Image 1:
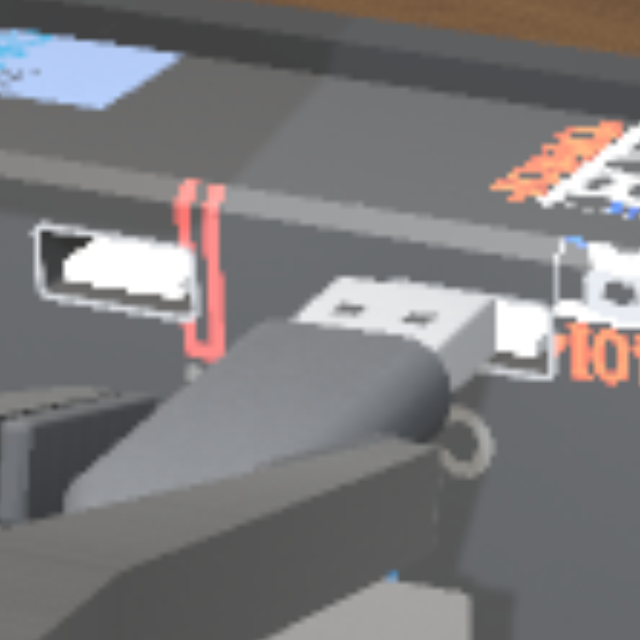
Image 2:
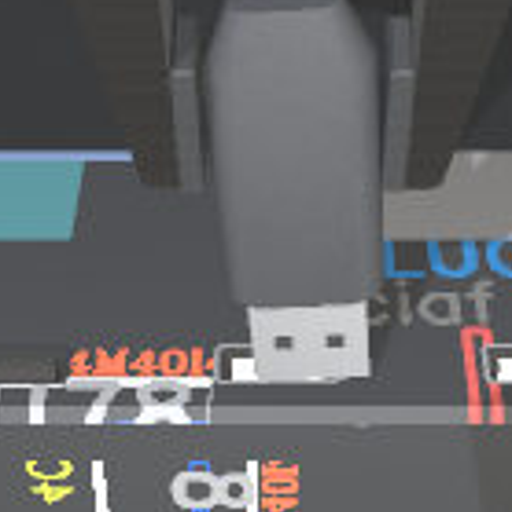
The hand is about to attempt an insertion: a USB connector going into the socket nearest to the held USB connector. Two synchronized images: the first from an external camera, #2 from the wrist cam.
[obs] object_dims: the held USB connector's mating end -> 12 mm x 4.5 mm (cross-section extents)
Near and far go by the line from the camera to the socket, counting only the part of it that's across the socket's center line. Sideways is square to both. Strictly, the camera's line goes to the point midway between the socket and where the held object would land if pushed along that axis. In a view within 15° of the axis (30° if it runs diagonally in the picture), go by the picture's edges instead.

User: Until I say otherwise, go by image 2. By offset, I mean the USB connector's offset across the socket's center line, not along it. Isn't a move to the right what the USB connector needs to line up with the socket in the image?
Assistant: No
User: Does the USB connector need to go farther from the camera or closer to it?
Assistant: Farther from the camera, by 1 mm.
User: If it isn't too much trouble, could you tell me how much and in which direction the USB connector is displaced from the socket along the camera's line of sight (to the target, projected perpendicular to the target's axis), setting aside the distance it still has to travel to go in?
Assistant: 1 mm toward the camera
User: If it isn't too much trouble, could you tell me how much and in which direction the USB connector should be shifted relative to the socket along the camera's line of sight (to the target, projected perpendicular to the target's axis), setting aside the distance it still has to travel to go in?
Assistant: 1 mm away from the camera
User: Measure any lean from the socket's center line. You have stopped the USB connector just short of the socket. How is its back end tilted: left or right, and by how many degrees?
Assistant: Left, 4°
